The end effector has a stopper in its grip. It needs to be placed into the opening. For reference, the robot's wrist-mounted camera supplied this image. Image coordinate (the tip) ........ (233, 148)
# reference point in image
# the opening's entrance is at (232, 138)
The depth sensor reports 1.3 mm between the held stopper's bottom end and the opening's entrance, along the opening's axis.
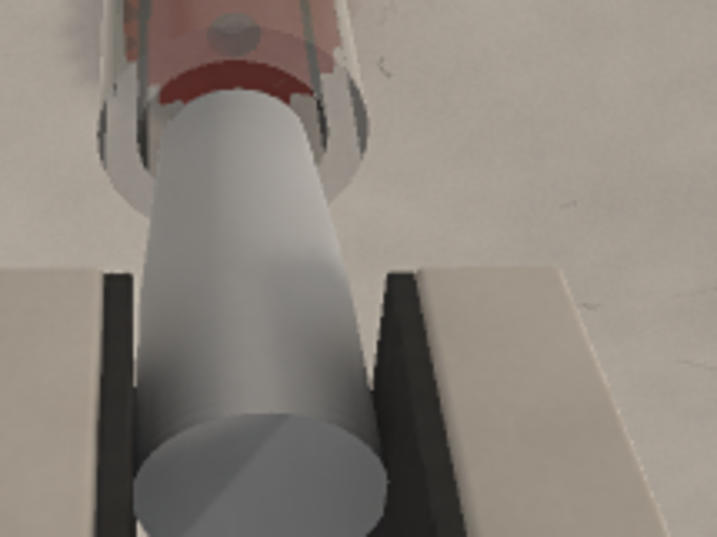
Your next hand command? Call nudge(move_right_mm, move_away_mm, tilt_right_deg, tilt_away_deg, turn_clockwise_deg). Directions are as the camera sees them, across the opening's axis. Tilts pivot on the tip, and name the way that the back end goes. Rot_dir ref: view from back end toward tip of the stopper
nudge(0.0, 0.0, 0, 0, 0)
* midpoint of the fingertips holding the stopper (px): (252, 385)
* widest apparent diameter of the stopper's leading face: 147 px
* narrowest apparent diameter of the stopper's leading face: 114 px
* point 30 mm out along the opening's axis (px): (250, 410)
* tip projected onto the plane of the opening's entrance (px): (232, 139)
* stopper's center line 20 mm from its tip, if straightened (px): (245, 319)
